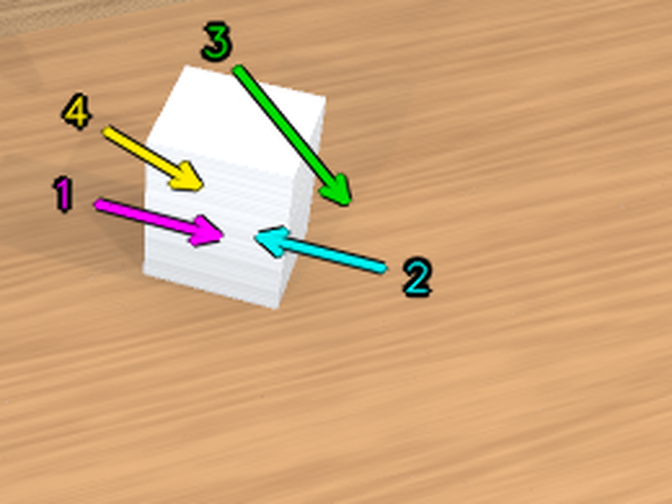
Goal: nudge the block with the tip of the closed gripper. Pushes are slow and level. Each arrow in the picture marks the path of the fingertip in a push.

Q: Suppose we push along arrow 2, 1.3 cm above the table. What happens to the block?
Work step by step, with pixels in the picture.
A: The push goes from [382, 268] to [261, 237].
In the picture, it goes mostly left.
The center of mass is at [231, 188]. Projected to the push's height, it's at [228, 229].
The push's line passes through the center of mass.
Pushing left, through the center of mass, slides it with almost no turn.
Answer: It slides along with almost no turn.
